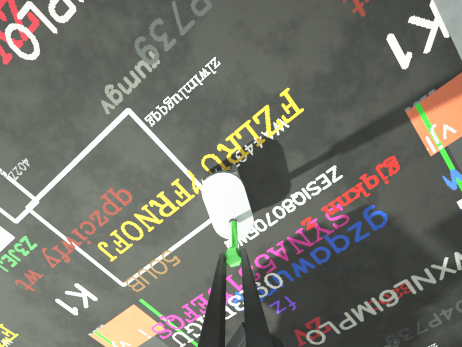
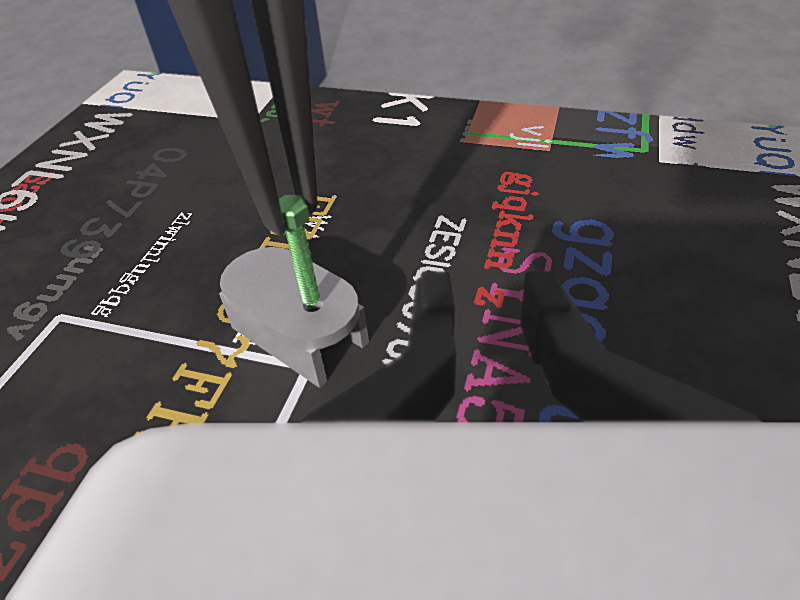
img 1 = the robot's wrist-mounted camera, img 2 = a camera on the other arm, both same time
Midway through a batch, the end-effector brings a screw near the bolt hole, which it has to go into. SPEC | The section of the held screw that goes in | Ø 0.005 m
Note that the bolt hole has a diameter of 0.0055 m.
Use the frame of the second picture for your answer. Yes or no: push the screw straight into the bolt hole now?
Yes. It's lined up and straight, so slide it straight in.

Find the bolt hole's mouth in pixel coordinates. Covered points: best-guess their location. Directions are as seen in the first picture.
(233, 222)

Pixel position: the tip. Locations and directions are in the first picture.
(233, 224)

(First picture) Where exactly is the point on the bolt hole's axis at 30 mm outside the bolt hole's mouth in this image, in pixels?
(233, 253)

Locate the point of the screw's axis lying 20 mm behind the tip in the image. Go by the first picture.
(233, 244)

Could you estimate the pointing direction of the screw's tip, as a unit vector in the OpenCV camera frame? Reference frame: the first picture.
[0.00, -0.33, 0.94]

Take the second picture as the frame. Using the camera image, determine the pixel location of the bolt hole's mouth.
(312, 304)

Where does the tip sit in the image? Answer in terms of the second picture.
(311, 299)

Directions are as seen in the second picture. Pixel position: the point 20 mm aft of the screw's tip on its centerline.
(298, 244)

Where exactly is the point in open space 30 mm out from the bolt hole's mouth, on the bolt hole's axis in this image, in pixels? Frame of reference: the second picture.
(293, 220)

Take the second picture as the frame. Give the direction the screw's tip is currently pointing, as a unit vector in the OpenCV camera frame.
[0.07, 0.70, 0.71]

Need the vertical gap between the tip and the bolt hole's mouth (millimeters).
2.3

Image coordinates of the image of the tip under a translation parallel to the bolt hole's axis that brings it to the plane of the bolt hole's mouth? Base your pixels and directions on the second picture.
(312, 305)

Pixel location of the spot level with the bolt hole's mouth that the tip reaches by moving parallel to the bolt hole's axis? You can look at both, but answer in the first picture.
(233, 222)

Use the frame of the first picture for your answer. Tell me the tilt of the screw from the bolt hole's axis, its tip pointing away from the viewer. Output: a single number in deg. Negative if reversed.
0
